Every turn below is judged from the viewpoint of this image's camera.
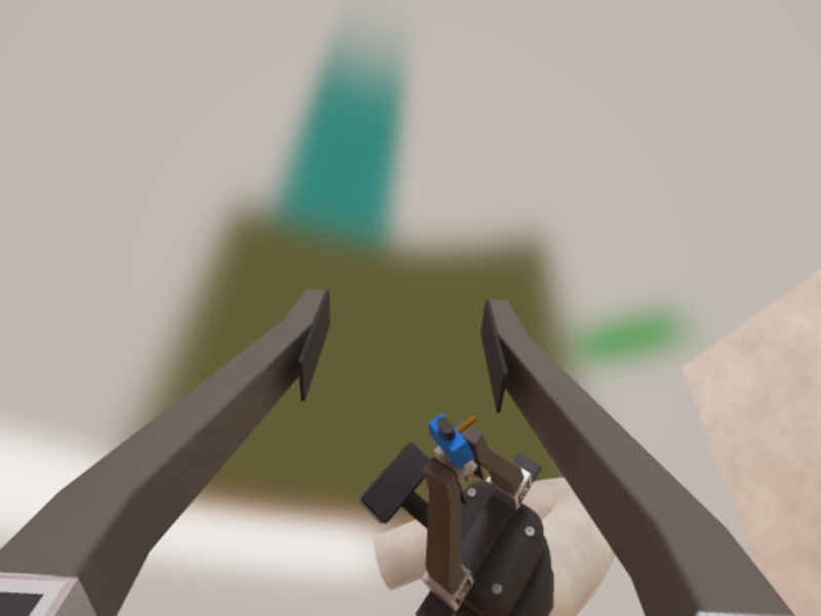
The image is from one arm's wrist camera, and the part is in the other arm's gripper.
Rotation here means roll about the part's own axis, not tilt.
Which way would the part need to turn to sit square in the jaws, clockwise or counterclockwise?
Counterclockwise

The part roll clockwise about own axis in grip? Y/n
Yes
